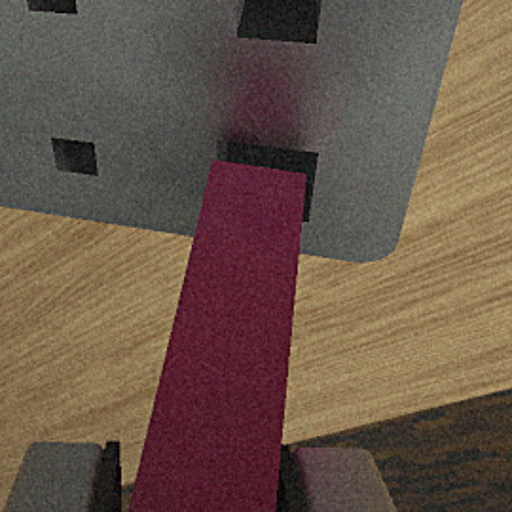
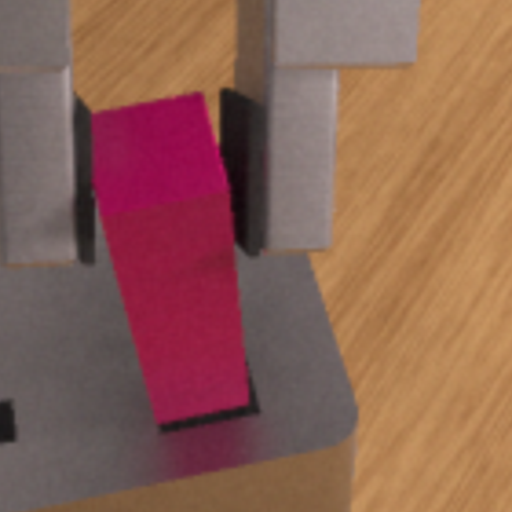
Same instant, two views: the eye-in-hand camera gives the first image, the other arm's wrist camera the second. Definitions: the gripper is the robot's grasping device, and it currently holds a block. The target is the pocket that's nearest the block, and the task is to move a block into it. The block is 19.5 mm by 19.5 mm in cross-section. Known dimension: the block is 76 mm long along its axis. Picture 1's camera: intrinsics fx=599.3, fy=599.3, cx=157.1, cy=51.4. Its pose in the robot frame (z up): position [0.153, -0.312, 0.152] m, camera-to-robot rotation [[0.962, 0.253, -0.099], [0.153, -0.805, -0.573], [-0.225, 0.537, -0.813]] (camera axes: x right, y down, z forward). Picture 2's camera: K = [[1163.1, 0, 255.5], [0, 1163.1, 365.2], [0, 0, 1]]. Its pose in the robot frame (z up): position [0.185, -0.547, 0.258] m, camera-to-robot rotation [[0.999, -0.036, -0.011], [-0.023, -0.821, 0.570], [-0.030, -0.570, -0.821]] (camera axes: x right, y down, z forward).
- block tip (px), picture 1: (257, 193)
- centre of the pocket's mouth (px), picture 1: (264, 182)
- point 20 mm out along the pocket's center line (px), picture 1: (256, 254)
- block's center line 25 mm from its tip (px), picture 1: (239, 300)
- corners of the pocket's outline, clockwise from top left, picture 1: (217, 140), (318, 152), (308, 222), (216, 208)
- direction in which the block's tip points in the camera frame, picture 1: [0.25, -0.64, 0.72]
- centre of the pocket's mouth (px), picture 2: (201, 382)
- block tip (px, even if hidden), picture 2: (193, 373)
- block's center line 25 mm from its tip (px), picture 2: (183, 315)
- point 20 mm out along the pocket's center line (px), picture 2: (194, 325)
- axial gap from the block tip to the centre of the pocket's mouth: 3.7 mm
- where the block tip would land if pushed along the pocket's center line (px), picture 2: (195, 383)
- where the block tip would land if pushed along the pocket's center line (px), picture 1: (258, 181)
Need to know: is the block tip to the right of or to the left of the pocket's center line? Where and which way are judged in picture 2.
left
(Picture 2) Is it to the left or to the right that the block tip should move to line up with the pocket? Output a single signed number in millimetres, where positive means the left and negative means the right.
-1.3
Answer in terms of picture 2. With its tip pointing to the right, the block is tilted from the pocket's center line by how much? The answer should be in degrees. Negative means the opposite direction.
1
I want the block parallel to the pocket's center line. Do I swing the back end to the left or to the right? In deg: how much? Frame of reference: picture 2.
1° right
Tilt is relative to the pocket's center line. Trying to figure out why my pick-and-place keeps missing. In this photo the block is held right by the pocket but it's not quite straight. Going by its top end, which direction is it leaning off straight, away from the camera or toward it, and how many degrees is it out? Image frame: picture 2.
Toward the camera, 8°
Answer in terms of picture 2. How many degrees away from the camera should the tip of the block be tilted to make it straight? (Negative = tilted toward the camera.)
-8°
